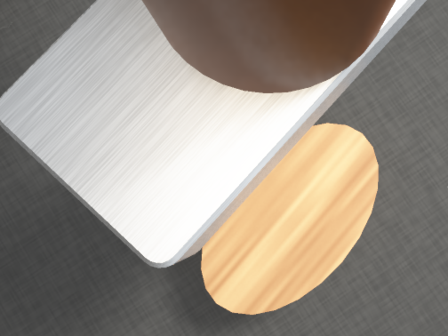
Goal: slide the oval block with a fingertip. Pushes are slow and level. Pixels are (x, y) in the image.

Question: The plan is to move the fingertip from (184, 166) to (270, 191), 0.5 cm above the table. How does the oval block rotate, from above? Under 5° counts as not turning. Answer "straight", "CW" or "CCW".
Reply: CW

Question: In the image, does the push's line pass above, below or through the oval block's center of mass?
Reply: Above it

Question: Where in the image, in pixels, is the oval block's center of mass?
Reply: (289, 216)

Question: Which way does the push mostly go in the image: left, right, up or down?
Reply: right
